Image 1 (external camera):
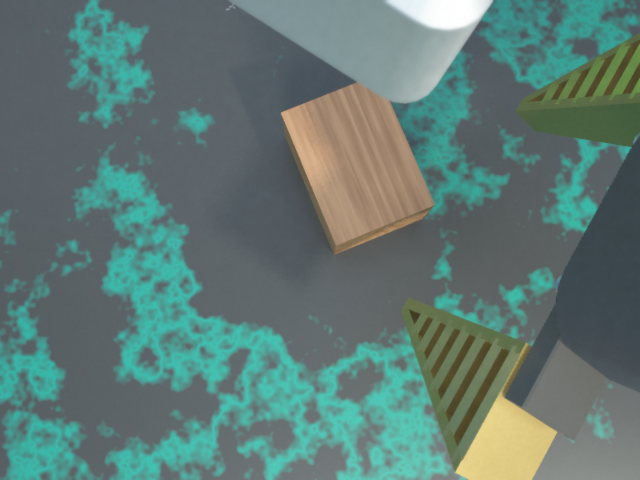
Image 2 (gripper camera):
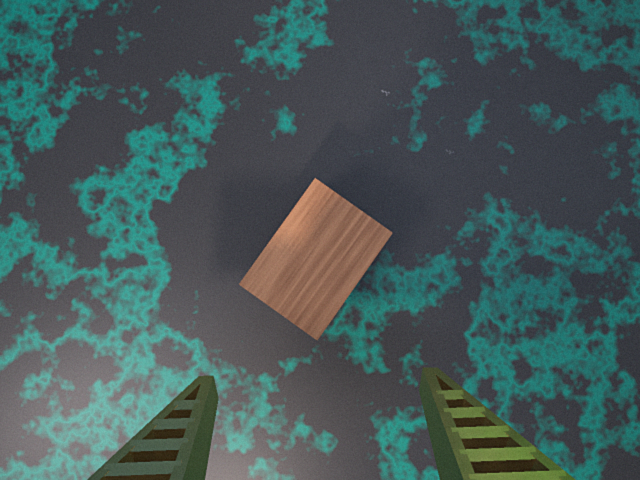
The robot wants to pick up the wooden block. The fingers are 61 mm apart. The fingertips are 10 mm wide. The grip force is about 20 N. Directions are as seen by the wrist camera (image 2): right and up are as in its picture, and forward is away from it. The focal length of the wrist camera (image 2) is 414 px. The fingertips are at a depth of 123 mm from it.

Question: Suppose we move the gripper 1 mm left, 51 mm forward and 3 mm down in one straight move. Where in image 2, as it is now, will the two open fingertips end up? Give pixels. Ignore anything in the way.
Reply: (244, 350) and (390, 345)

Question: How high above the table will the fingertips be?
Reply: -6 mm

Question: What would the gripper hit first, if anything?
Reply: The table

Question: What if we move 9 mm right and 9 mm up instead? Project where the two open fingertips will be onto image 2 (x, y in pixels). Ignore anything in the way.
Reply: (245, 357) and (449, 350)

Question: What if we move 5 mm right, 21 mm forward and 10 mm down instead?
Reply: (245, 395) and (420, 388)
